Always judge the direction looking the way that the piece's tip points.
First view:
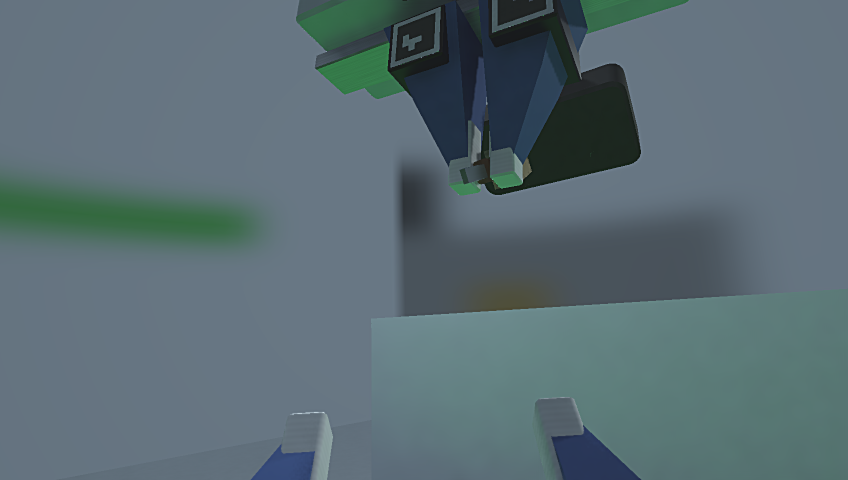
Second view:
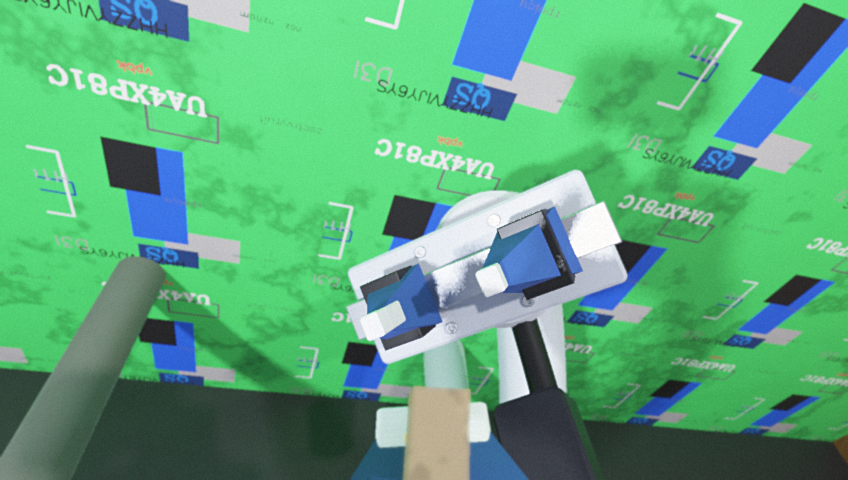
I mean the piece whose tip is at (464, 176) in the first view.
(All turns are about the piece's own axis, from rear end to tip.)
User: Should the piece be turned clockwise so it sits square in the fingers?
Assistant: No
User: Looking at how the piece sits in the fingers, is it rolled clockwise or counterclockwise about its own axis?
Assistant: Clockwise
